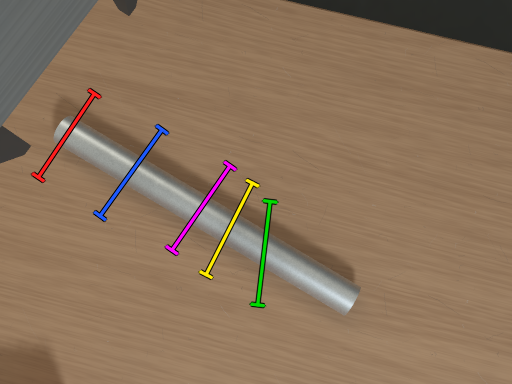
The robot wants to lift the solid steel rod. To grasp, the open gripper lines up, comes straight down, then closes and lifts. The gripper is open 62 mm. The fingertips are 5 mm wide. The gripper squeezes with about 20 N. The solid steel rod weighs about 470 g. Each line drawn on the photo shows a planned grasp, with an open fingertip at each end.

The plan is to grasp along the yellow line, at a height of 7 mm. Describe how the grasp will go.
It's held firmly, and lifts cleanly.
